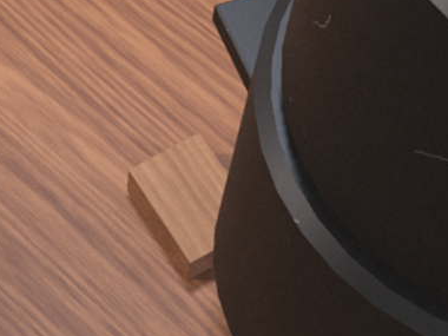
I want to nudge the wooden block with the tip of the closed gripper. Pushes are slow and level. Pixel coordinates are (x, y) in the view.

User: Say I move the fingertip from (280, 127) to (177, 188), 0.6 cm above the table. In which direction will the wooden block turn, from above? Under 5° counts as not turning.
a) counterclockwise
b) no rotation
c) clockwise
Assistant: a
